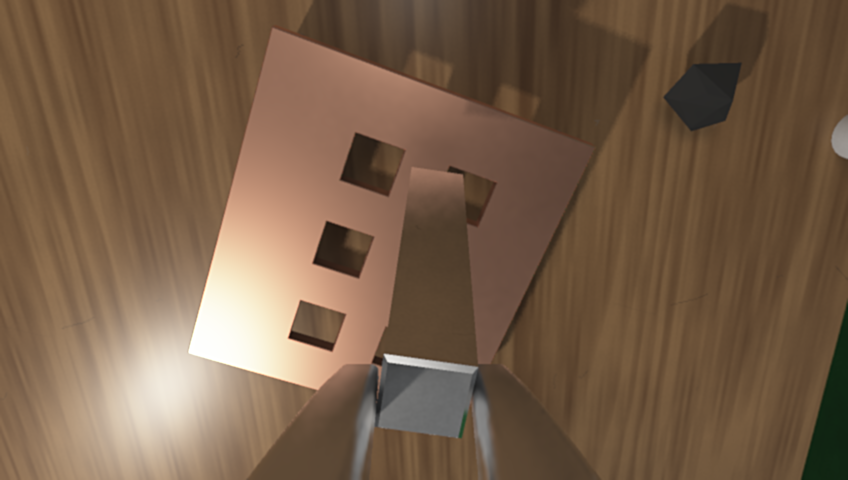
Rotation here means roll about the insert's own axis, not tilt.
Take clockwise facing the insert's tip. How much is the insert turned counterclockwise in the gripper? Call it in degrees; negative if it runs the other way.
8
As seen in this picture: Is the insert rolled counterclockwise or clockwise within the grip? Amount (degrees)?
Clockwise, 8 deg
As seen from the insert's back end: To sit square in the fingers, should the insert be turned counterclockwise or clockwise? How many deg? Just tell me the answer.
Counterclockwise, 8 deg
